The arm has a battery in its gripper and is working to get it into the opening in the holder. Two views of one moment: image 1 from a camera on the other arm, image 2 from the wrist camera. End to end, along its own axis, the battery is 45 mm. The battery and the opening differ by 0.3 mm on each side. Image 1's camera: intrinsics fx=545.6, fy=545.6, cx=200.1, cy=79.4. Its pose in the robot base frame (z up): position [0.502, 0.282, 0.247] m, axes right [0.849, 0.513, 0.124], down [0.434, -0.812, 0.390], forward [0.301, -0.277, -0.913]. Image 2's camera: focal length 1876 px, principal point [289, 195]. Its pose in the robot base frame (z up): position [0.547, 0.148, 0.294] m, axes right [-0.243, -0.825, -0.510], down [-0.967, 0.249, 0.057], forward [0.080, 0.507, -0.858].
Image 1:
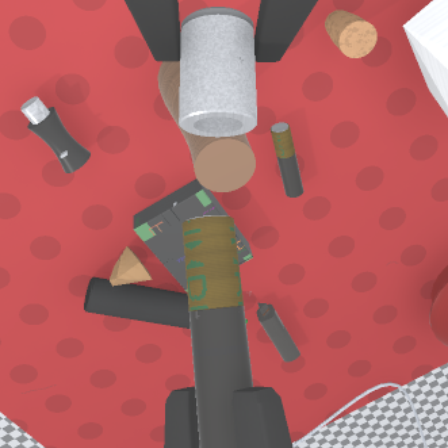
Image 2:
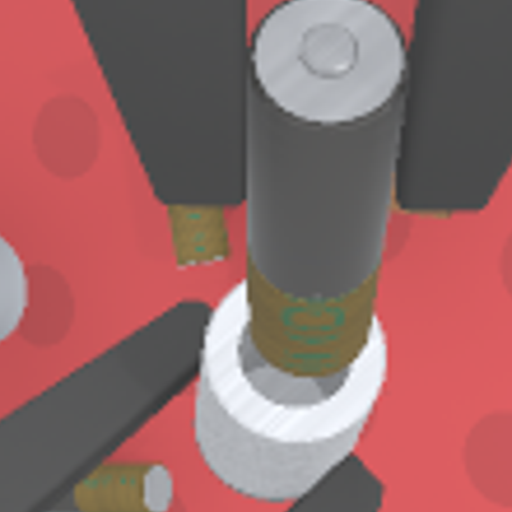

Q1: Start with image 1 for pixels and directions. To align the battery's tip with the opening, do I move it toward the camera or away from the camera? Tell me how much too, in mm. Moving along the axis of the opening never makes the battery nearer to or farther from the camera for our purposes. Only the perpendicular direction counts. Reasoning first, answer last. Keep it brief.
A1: Image 1: tip at [207, 219], opening at [218, 125]
Image 2: tip at [309, 321], opening at [295, 351]
Let g be the gap along the axis, d the offset away from image 1's camera, and s the offset to the right in image 1
s ≈ -2.3 mm
In image 1 it looks 19.0 mm out along the axis: 0.94 g + 0.33 d = 19.0
In image 2 it looks 2.8 mm out along the axis: 0.31 g + 0.83 d + 0.46 s = 2.8
Solving: g = 21.4 mm, d = -3.3 mm
Answer: Away, 3.3 mm
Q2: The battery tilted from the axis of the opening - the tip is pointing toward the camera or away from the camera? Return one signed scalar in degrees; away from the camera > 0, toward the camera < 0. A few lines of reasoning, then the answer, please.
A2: If it were straight, the battery would be seen about 80° from end-on
It's seen about 81° from end-on
Its back end leans 81 - 80 = 1° away from the camera, so its tip points toward the camera
Answer: -1
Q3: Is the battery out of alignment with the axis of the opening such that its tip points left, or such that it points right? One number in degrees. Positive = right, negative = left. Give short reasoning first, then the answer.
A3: Tip at [207, 219]
30 mm back along its center line: [224, 388]
If it were straight, that would be at [207, 389]
The difference has a component of 16.5 px right
At about 5.54 px/mm, that's 16.5 / 5.54 = 3.0 mm
Its back end leans asin(3.0 / 30) = 6° that way, so its tip points left
Answer: -6
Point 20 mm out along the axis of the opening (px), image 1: [218, 216]
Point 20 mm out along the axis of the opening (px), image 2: [316, 282]
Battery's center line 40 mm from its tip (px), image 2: [326, 87]
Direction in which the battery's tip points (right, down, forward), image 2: [-0.02, 0.44, 0.90]
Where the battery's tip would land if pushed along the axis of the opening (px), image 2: [288, 392]
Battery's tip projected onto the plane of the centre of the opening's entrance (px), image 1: [207, 120]
